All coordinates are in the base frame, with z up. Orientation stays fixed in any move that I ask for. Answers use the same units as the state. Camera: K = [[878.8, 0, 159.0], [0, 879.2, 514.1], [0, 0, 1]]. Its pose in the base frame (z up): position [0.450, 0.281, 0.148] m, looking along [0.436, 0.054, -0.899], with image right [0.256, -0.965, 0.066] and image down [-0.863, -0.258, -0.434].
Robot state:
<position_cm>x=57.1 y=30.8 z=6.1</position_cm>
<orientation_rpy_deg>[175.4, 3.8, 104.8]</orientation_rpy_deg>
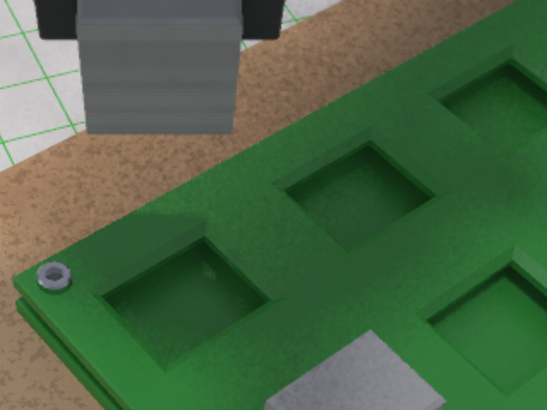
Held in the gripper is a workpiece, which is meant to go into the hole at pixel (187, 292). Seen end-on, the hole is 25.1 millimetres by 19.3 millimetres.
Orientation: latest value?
[175.4, 3.8, 104.8]
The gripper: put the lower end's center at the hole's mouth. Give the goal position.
x=55.7 y=29.7 z=3.3
